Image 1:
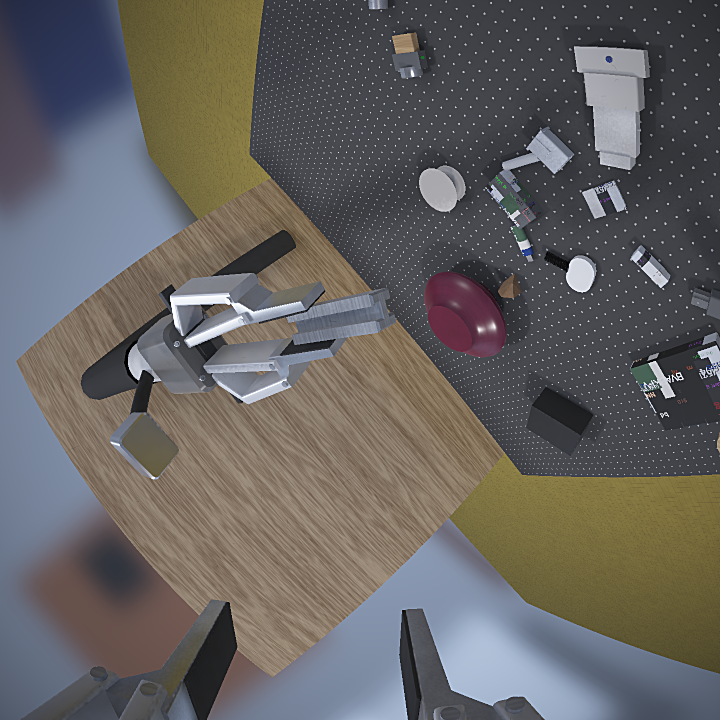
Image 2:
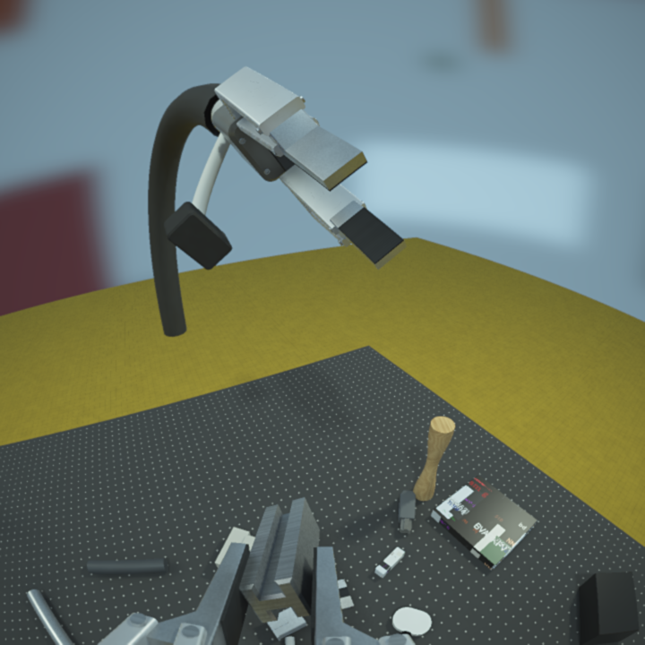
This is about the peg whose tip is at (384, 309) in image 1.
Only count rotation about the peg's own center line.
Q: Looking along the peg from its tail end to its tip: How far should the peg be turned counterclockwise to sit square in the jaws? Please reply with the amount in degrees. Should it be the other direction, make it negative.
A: -20

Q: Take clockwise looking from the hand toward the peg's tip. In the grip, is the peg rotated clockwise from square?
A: No

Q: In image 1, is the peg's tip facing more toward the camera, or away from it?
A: Toward

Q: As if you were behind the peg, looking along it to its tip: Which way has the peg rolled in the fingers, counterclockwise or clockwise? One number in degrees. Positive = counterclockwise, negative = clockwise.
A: 20
